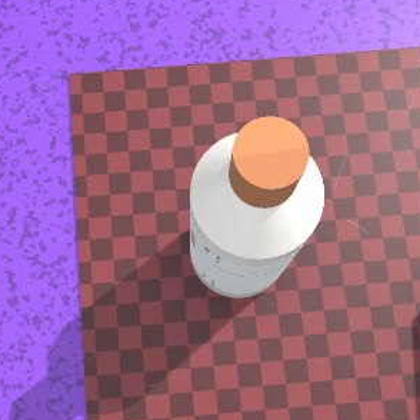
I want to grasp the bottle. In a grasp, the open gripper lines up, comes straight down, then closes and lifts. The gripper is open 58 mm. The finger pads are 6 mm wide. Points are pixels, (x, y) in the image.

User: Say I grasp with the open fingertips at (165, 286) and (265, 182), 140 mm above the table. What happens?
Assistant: A finger hits the bottle on the way in.
